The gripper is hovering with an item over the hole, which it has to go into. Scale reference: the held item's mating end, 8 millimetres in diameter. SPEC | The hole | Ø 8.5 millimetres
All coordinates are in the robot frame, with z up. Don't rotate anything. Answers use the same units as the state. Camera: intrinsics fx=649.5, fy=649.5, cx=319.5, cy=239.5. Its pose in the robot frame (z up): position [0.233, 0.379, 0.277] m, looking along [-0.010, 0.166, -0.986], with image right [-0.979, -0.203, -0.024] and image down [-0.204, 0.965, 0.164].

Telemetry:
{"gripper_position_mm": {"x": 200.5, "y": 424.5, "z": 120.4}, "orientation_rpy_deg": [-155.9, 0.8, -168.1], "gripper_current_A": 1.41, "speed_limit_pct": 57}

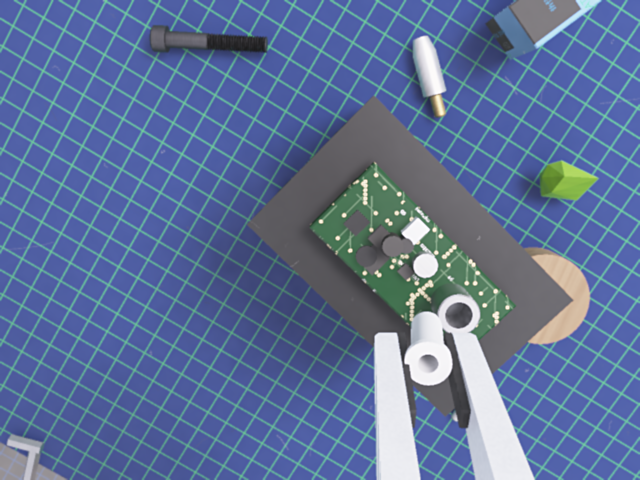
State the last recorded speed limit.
57%
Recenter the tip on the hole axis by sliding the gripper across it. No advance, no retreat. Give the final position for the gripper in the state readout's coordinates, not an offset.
{"x": 186.5, "y": 426.0, "z": 120.4}
